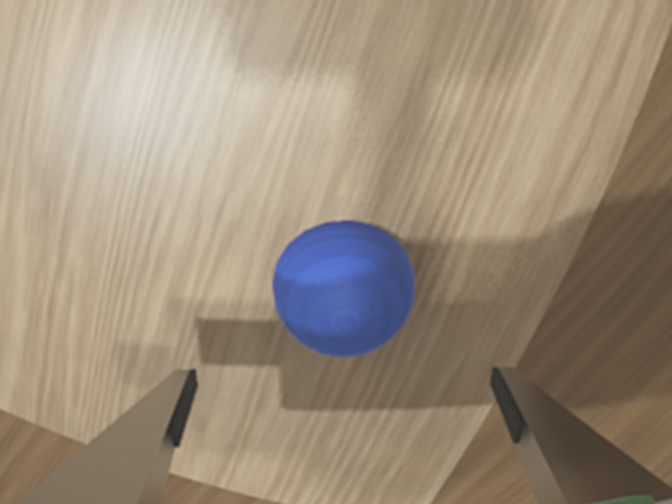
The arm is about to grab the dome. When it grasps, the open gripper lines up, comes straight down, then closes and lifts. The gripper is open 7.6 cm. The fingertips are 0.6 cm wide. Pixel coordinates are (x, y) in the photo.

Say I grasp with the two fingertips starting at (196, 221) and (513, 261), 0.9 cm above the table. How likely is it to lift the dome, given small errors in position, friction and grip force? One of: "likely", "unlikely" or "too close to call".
unlikely
